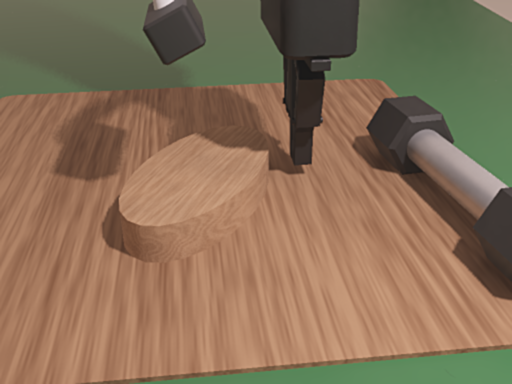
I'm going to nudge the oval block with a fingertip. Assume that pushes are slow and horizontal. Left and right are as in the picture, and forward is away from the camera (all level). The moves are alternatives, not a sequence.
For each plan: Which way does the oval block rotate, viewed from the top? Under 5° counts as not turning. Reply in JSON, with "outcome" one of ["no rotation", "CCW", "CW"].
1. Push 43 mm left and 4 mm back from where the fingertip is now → {"outcome": "CCW"}
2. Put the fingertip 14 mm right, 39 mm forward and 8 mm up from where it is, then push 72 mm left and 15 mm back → {"outcome": "CCW"}
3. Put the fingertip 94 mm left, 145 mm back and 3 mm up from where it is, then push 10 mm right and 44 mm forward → {"outcome": "no rotation"}
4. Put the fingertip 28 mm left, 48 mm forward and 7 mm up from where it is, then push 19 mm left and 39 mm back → {"outcome": "no rotation"}
